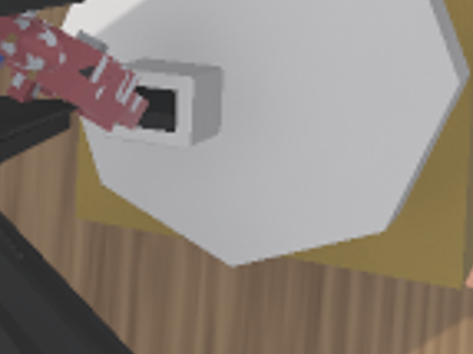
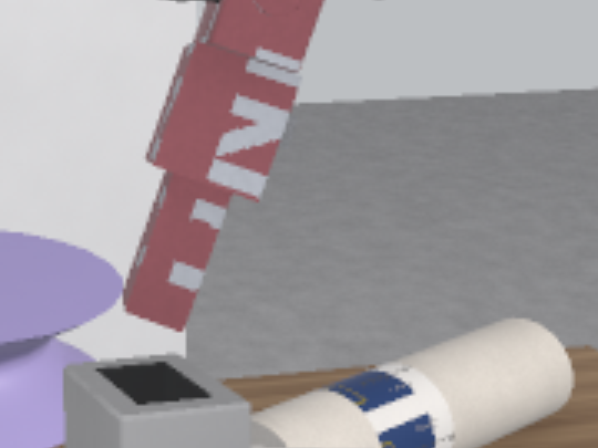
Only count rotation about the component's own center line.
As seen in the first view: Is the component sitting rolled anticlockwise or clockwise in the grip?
Clockwise
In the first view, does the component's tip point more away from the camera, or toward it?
Away
